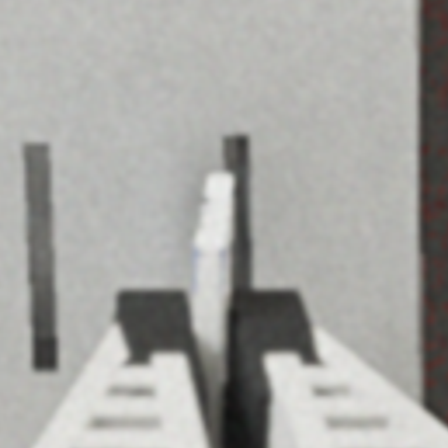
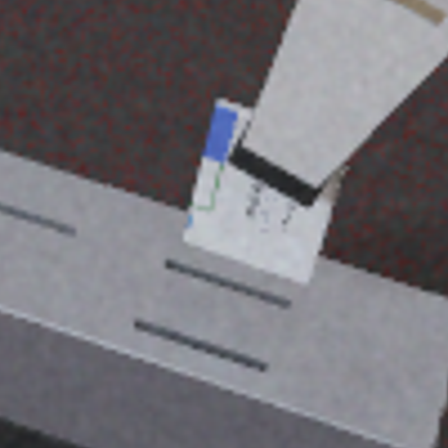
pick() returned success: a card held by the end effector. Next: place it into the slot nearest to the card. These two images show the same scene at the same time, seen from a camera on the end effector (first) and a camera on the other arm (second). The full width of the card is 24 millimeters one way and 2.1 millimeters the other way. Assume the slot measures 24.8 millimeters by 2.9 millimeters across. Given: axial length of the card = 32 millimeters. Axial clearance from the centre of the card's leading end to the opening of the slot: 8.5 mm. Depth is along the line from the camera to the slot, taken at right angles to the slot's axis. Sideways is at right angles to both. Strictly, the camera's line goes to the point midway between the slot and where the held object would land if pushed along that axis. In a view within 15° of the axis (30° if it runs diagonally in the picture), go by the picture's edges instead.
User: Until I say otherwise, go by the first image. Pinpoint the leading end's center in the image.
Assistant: (218, 294)
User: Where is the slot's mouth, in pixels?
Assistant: (239, 251)
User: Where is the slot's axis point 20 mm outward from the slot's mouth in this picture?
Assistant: (264, 301)
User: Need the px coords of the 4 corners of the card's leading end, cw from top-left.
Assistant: (209, 175), (231, 175), (226, 411), (205, 410)
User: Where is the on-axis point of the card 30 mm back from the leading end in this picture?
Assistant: (208, 384)
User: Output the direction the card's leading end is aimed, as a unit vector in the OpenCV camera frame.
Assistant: [0.14, -0.13, 0.98]
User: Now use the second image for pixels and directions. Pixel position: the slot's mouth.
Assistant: (226, 283)
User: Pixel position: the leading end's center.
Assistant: (245, 260)
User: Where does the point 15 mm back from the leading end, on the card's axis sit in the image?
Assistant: (263, 198)
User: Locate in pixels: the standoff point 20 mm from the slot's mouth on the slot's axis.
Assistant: (254, 196)
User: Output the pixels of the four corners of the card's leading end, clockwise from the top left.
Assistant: (185, 235), (310, 278), (307, 285), (182, 241)
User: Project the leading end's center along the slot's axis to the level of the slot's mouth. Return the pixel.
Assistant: (234, 296)
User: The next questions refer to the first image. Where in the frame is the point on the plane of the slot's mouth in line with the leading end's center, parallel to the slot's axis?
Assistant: (209, 273)
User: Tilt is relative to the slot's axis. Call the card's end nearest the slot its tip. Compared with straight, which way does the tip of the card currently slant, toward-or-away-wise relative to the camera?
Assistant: Away from the camera
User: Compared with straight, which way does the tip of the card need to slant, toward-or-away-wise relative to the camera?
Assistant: Toward the camera
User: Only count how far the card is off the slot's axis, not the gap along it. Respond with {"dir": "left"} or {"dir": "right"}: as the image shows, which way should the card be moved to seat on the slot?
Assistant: {"dir": "right"}
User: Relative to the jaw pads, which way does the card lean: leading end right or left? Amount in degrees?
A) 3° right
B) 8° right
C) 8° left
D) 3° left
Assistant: B
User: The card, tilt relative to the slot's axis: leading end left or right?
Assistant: right
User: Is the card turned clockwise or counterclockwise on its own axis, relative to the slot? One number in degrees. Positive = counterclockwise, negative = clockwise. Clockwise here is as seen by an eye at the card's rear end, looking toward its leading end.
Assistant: -2
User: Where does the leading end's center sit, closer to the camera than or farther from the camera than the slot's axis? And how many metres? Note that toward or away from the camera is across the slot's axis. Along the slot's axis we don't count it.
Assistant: farther, 0.0009 m
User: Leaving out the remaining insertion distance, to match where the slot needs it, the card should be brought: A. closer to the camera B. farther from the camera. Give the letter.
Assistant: A
